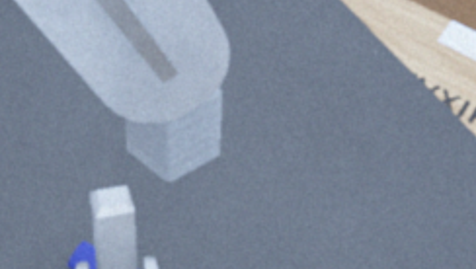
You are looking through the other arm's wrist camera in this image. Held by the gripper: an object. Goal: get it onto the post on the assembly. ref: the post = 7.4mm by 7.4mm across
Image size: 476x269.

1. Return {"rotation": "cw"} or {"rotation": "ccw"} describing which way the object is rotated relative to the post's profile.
{"rotation": "ccw"}

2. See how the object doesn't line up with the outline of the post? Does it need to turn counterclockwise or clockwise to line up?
clockwise

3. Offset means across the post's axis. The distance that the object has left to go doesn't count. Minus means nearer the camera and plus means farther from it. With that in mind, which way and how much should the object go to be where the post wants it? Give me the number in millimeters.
-2.4 mm

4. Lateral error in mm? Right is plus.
12.0 mm

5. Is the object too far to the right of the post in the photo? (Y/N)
Y

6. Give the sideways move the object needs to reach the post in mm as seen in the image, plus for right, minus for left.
-12.0 mm

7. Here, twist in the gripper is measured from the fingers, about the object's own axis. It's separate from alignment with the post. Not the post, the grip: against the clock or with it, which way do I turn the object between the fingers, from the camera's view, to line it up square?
with

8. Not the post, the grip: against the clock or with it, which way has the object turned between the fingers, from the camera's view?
against

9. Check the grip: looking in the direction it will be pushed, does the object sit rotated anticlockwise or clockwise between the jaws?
It sits rotated anticlockwise between the jaws.
